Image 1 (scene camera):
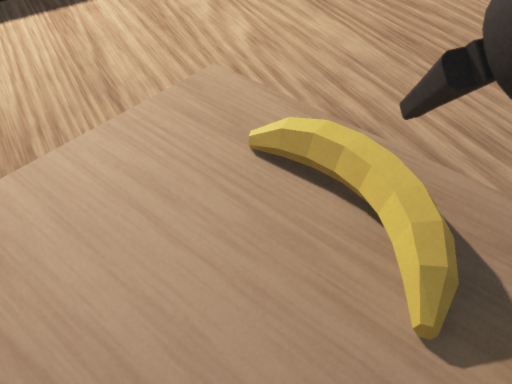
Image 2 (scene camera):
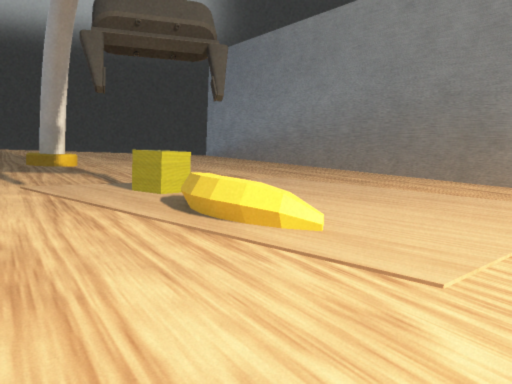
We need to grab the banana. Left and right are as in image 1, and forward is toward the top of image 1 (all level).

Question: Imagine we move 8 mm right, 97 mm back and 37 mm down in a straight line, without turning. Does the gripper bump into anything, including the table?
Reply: No
